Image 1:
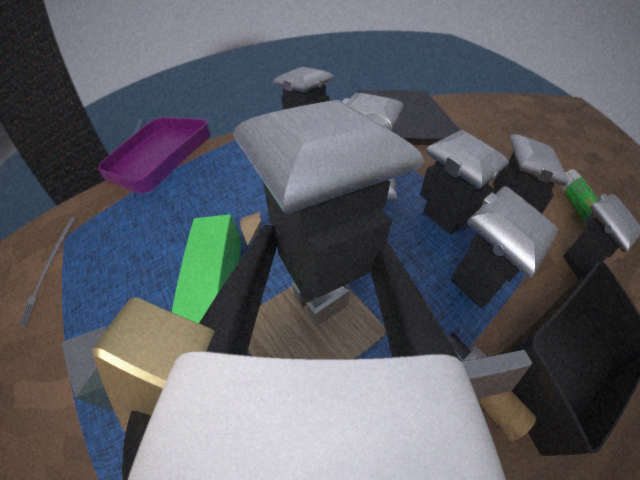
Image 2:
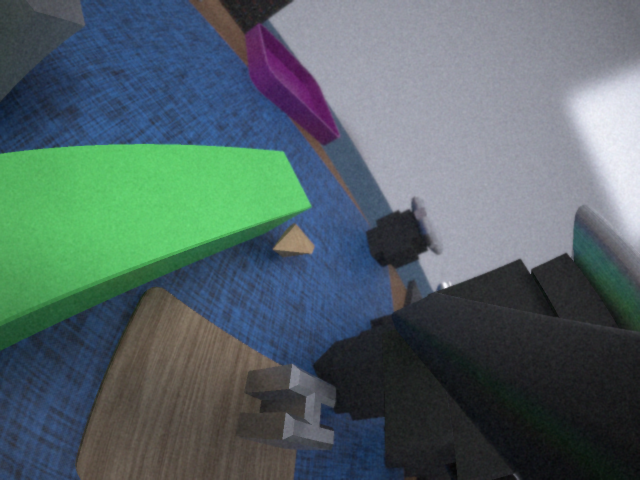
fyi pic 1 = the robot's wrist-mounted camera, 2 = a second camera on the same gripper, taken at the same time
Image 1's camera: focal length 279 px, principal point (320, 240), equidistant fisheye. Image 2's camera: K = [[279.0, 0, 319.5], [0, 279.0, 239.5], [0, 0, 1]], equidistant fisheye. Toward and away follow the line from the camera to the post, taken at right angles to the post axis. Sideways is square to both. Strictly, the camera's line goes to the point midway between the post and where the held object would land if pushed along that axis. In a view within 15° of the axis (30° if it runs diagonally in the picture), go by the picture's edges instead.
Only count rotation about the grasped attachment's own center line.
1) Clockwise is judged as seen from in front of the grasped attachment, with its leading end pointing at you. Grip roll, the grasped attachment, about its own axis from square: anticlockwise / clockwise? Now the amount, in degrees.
clockwise, 29°
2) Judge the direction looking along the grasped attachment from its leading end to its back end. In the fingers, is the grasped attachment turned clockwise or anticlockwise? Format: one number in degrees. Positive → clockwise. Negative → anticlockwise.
29
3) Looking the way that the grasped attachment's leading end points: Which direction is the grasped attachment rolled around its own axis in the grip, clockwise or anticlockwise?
anticlockwise
